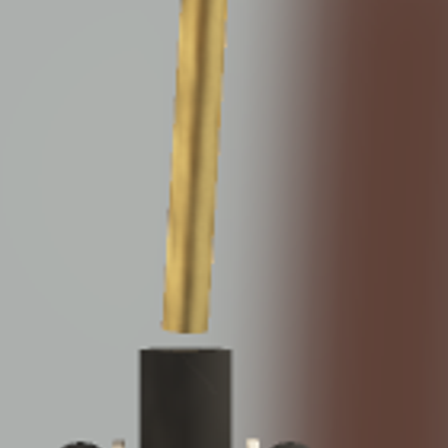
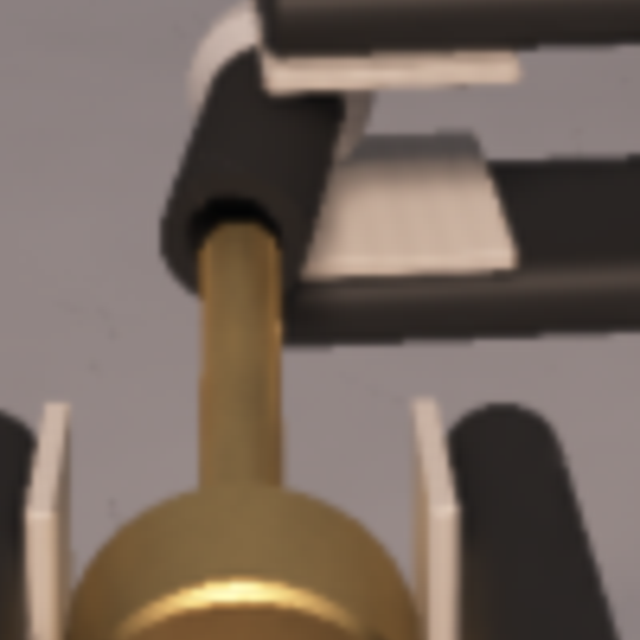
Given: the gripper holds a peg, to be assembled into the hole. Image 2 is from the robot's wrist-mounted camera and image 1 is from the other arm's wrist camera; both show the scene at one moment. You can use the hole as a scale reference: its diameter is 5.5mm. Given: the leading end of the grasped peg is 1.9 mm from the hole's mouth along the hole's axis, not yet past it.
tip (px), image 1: (185, 329)
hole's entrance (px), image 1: (185, 349)
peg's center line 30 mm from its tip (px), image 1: (203, 9)
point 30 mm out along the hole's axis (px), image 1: (185, 34)
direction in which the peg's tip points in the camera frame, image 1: [-0.06, 0.99, 0.09]
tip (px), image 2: (240, 257)
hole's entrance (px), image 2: (233, 240)
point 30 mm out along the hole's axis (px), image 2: (148, 512)
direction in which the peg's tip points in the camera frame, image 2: [-0.01, -0.27, 0.96]
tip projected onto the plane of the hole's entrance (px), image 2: (244, 242)
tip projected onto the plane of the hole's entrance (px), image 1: (185, 350)
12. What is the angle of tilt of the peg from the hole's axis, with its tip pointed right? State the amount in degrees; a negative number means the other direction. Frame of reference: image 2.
-7
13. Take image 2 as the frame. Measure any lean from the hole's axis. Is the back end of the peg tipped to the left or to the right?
right
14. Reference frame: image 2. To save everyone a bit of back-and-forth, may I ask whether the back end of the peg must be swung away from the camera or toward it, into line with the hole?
Away
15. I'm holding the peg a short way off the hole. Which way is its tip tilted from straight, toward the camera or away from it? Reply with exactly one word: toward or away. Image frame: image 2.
away
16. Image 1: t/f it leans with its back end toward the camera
true
